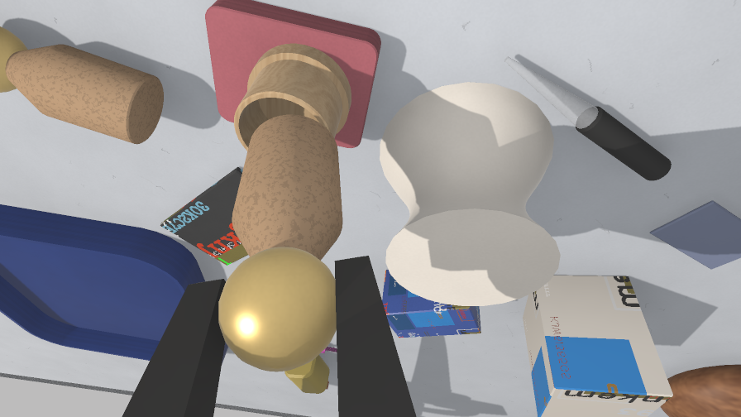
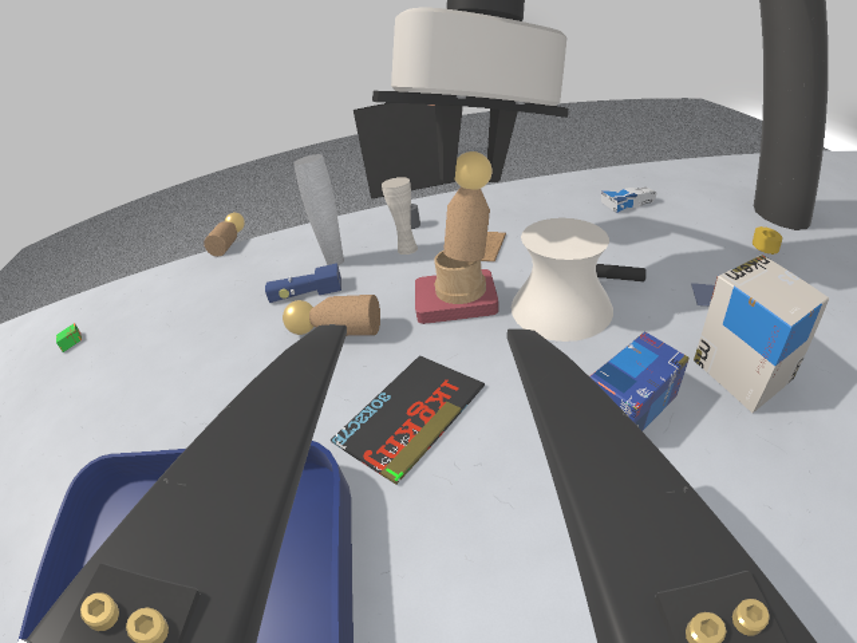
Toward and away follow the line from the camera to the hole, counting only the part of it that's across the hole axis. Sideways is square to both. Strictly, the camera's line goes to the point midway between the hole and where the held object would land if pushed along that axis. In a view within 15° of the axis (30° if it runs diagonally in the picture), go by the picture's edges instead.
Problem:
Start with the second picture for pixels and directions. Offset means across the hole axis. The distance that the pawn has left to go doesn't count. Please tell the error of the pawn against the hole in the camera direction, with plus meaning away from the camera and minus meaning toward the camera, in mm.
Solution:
-2.3 mm
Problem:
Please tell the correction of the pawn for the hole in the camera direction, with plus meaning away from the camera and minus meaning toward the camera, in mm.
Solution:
+2.3 mm
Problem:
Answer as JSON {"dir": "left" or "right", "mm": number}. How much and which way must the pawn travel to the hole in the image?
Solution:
{"dir": "left", "mm": 4.3}
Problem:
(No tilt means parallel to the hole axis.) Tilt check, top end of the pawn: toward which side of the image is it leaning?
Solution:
Right
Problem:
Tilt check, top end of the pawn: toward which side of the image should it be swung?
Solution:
Left
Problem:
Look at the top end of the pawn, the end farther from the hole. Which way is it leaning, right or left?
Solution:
Right
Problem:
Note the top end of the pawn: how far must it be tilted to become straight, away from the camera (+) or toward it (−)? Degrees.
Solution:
-8°
